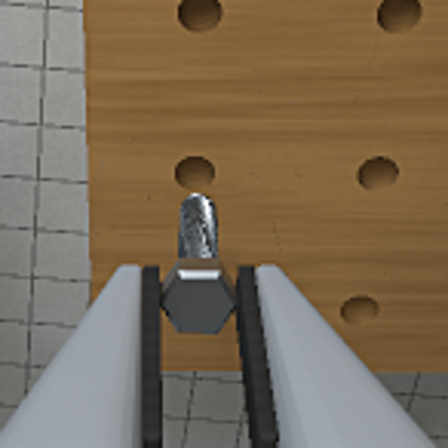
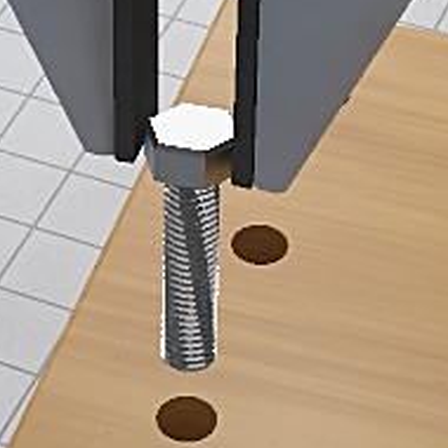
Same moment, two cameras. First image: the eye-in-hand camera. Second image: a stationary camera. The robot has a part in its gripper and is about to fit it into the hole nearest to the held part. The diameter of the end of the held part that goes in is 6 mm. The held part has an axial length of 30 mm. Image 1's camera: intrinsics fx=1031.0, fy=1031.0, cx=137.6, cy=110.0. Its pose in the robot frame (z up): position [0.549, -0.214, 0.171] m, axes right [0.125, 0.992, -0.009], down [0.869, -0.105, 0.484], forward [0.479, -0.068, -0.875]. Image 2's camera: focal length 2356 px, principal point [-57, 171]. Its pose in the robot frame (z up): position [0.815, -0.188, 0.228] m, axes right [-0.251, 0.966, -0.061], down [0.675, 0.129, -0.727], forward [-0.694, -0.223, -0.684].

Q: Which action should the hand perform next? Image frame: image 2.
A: Tilt the part's tail end 10 deg to the near side, pivoting on its tip. Then guide it straight in.
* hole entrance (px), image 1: [194, 173]
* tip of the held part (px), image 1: [198, 210]
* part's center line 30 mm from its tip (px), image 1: [198, 304]
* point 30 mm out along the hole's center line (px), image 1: [202, 285]
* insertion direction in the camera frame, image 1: [0.01, -0.48, 0.88]
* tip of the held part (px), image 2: [188, 356]
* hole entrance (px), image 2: [186, 419]
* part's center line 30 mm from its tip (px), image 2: [193, 126]
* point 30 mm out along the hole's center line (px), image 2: [189, 232]
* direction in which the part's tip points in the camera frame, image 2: [0.04, 0.84, 0.55]
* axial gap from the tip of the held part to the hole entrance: 10.7 mm
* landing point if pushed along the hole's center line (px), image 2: [187, 420]
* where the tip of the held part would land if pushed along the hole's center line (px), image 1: [195, 174]
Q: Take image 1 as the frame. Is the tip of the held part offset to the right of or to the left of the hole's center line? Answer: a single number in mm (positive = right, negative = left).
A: 0.1
